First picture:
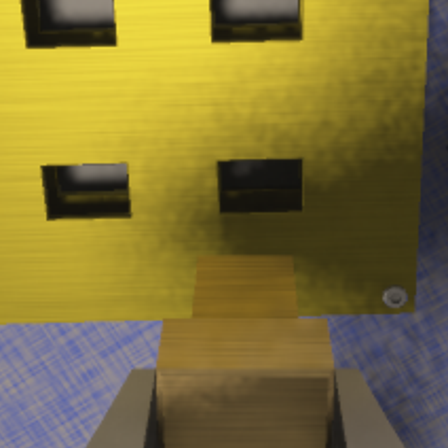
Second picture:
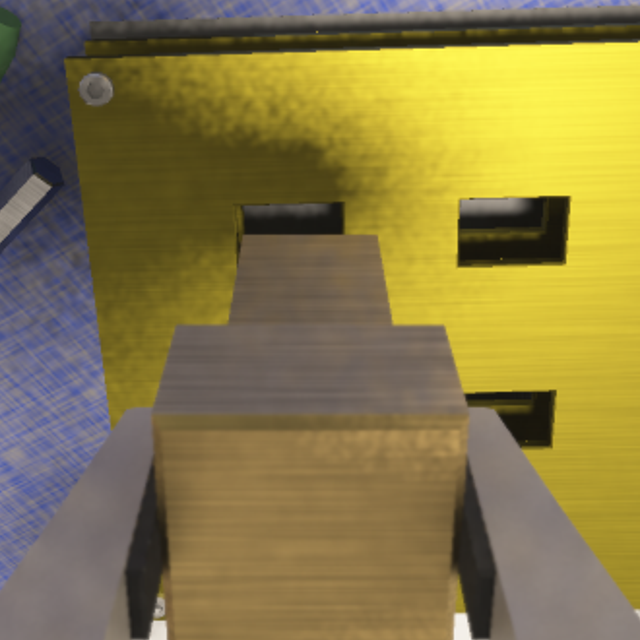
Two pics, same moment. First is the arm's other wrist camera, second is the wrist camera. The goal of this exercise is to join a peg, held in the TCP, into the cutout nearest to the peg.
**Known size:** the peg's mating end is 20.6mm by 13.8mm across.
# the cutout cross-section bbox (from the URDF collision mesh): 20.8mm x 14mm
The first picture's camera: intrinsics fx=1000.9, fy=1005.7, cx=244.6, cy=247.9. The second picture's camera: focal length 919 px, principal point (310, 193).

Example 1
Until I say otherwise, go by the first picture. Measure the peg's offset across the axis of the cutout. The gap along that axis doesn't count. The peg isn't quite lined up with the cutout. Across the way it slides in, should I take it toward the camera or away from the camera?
toward
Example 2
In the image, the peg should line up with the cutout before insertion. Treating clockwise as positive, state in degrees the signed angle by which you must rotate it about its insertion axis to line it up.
-1.7°
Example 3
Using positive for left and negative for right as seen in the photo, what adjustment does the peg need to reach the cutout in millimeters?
-4.1 mm
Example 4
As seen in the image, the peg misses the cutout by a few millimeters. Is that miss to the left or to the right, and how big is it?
To the left, 4.1 mm
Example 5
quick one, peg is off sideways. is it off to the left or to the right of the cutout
to the left
